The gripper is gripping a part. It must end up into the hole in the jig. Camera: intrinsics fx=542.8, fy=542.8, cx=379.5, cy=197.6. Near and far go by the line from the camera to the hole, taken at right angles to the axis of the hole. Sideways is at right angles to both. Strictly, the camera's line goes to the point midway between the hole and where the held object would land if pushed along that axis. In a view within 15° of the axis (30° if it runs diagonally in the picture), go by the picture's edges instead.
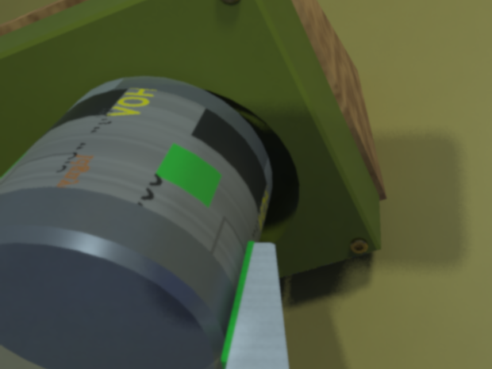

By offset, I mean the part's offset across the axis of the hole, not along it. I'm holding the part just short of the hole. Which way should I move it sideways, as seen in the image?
Right.

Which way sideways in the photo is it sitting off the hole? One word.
left

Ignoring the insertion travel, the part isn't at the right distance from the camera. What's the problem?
It's too close to the camera.
